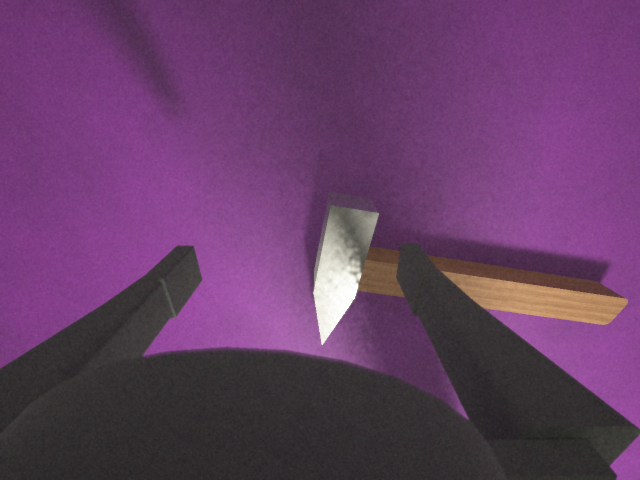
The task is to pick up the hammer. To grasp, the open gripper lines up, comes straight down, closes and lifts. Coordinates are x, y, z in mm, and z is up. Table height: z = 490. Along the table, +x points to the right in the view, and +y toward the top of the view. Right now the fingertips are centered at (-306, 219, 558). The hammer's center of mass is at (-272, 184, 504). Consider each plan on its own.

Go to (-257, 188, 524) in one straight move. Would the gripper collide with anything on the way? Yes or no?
No

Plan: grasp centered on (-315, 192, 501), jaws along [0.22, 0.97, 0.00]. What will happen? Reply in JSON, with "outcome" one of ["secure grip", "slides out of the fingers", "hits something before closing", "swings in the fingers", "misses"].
{"outcome": "misses"}

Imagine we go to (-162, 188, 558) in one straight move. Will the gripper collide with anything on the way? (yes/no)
no
